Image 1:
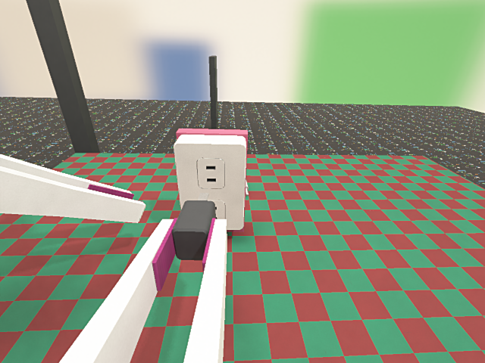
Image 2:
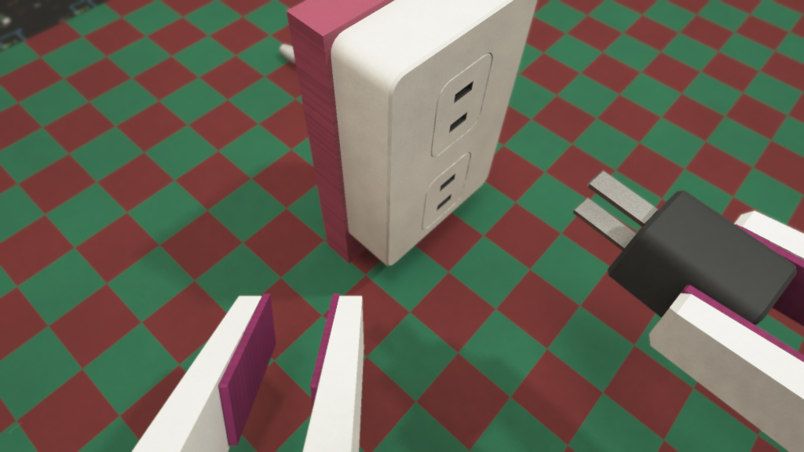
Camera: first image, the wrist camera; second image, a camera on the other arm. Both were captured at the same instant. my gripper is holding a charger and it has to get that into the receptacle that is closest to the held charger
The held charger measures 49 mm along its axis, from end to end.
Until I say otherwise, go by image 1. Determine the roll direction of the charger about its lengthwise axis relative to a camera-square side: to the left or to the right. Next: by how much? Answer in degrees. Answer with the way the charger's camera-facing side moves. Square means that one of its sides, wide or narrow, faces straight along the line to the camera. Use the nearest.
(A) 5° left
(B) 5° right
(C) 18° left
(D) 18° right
C

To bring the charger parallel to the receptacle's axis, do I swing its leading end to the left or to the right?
left

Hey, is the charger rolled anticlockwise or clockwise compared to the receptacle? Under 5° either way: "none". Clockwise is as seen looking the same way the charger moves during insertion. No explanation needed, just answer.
none

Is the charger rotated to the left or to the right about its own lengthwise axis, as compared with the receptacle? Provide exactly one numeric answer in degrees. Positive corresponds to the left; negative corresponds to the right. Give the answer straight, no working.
+2

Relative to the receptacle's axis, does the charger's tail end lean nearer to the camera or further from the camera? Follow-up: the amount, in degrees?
1° further
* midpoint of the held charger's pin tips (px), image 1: (205, 200)
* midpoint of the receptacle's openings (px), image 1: (211, 174)
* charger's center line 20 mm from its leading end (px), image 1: (200, 216)
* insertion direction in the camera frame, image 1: [-0.02, -0.49, 0.87]
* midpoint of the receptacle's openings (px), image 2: (460, 107)
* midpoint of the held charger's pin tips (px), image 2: (586, 191)
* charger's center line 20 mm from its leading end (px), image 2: (649, 237)
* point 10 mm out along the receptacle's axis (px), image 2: (486, 124)
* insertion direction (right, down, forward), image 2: [-0.72, -0.59, 0.35]
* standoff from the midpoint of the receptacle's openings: 46 mm
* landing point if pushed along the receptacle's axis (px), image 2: (460, 107)
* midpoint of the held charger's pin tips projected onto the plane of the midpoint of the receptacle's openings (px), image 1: (211, 173)
